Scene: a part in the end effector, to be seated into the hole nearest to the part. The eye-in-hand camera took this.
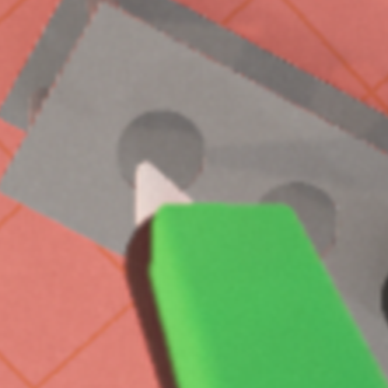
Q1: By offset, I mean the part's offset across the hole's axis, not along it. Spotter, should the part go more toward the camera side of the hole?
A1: No

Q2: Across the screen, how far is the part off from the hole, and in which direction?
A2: 2.6 mm to the left
